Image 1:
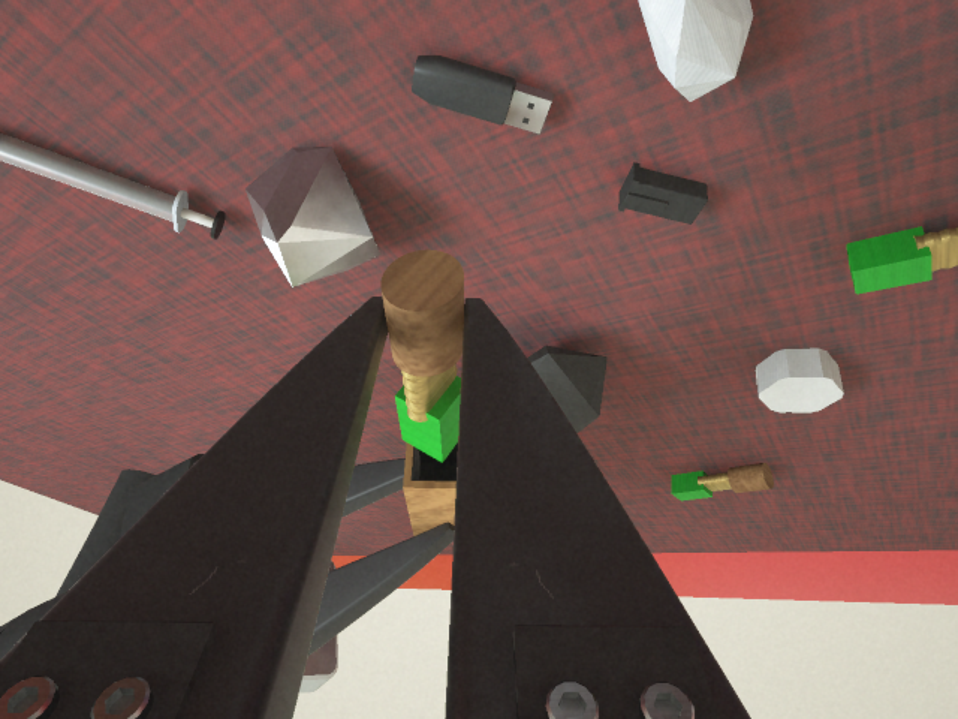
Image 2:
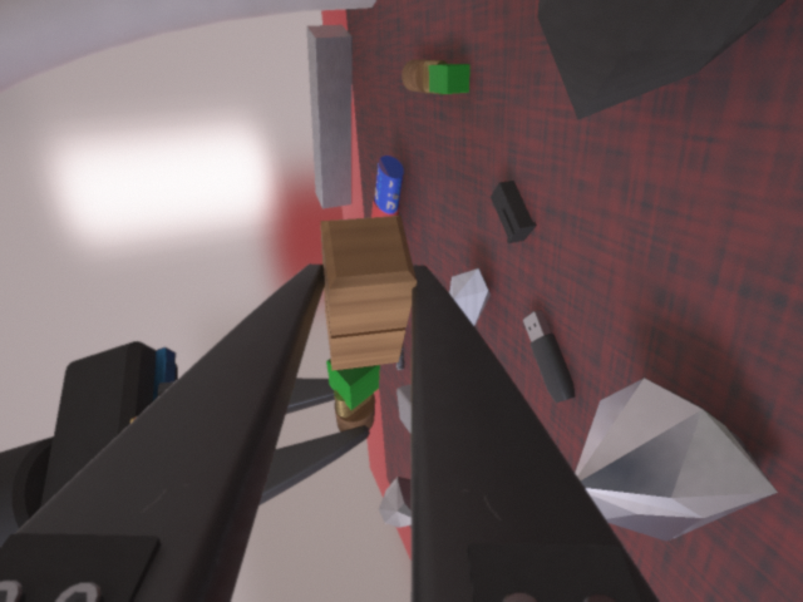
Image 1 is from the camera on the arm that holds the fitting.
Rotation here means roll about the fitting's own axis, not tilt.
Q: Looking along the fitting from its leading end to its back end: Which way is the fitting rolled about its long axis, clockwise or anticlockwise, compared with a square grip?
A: anticlockwise
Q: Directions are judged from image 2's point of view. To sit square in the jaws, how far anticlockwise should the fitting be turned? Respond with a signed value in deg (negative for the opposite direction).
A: -31
